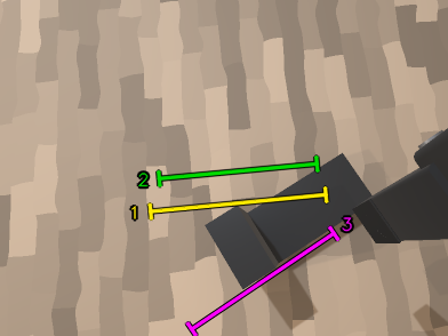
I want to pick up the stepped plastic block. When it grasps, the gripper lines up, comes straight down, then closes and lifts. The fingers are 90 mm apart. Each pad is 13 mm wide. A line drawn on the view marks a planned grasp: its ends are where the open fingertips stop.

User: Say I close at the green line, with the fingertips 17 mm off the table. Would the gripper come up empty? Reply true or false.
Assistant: true
